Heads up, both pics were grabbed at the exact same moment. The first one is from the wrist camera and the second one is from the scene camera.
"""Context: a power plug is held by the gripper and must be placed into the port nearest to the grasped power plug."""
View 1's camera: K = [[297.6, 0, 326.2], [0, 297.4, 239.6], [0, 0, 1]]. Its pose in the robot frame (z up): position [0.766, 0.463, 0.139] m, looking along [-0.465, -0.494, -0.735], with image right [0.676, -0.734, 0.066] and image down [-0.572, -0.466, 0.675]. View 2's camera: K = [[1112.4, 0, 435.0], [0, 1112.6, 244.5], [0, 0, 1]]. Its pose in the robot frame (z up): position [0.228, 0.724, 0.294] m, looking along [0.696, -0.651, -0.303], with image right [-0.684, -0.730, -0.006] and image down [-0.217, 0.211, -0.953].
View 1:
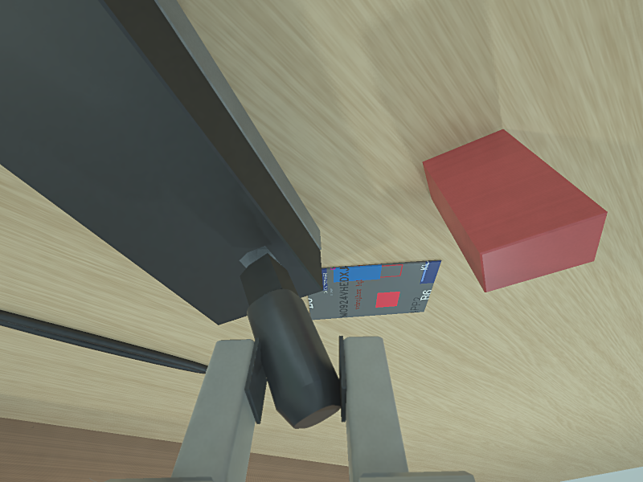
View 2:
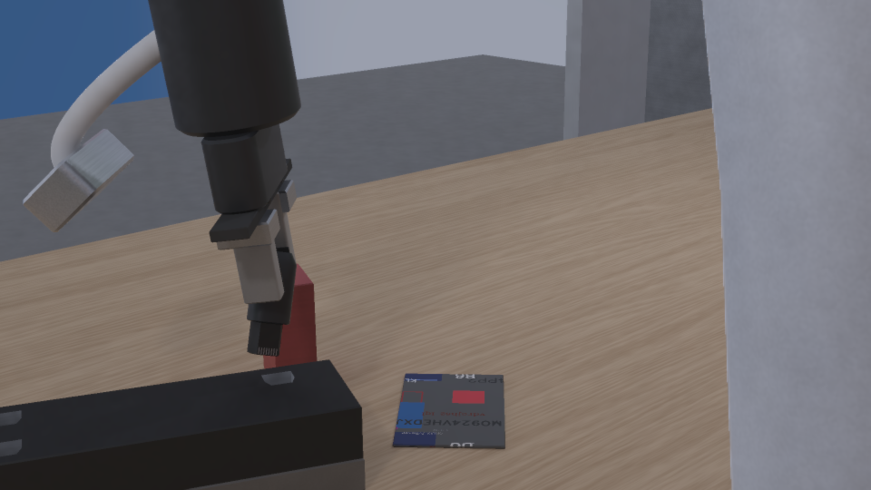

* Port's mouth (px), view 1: [260, 263]
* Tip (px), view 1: [262, 271]
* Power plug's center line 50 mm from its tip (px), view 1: [311, 399]
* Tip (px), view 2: [264, 354]
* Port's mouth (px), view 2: [279, 378]
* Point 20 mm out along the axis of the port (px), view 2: [277, 343]
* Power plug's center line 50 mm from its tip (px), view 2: [275, 260]
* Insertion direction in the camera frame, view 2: [0.01, 0.95, 0.30]
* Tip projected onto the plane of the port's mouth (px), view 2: [265, 375]
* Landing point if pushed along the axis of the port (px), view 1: [265, 249]

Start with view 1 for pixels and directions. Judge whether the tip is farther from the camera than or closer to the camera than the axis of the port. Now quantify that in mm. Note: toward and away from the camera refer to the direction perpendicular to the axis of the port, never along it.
Closer, 8.6 mm

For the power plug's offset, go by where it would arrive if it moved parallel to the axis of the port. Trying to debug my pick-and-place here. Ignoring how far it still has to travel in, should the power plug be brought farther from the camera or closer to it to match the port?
Farther
